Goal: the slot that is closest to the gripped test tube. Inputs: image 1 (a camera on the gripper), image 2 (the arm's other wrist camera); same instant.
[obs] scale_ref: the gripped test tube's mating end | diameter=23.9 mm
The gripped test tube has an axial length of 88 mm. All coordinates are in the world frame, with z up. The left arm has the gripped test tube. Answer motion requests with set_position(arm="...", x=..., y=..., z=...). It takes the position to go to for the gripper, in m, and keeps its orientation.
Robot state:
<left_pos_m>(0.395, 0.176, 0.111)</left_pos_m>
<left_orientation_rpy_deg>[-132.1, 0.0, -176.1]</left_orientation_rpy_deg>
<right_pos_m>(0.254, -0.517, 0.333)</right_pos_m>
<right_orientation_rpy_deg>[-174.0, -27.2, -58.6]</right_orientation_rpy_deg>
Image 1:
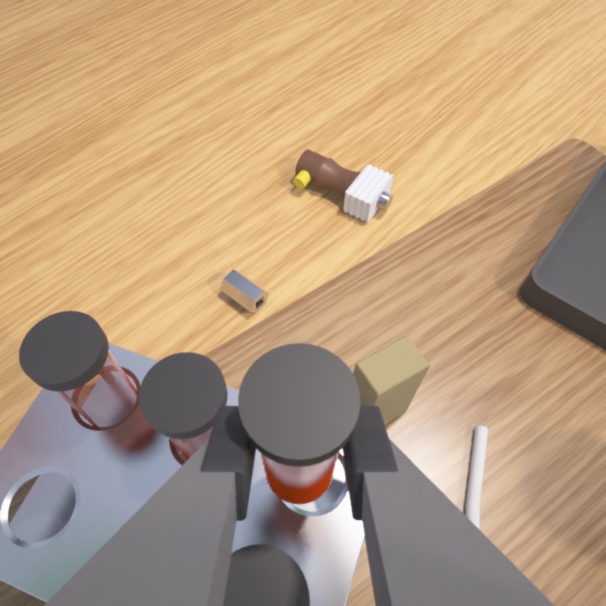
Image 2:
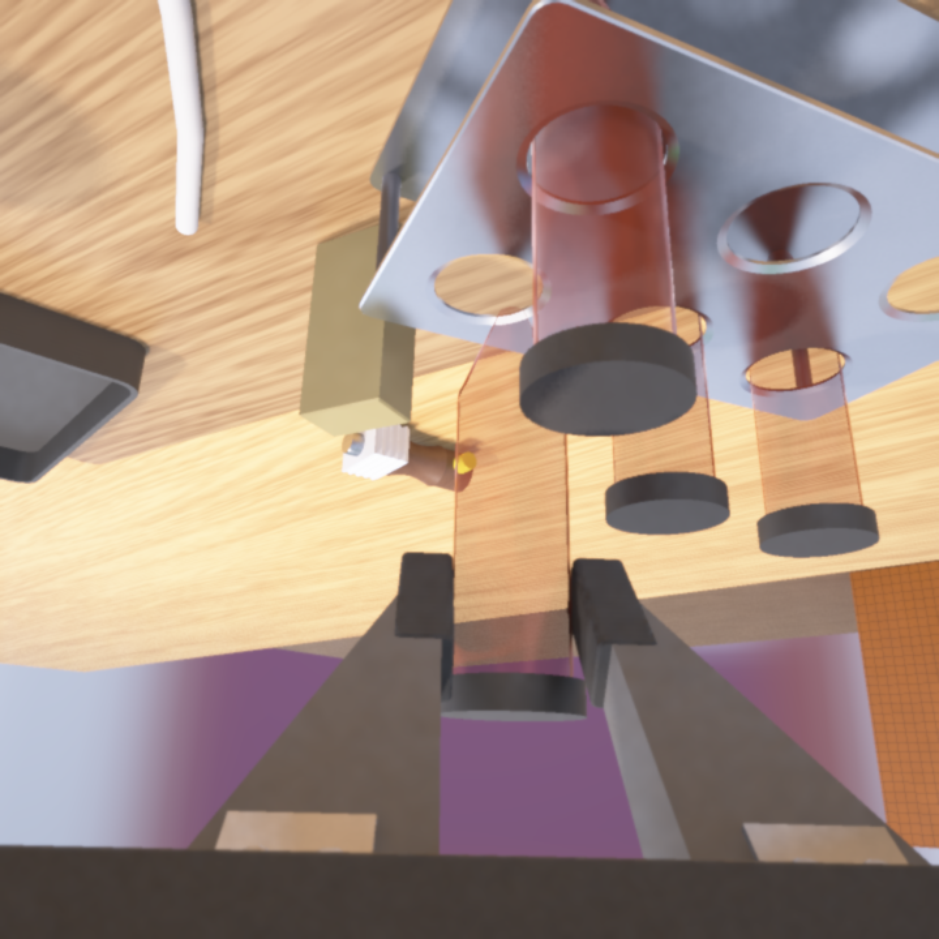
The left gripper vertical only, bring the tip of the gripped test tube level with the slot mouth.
set_position(arm="left", x=0.395, y=0.176, z=0.103)

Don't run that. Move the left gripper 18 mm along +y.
set_position(arm="left", x=0.395, y=0.194, z=0.111)
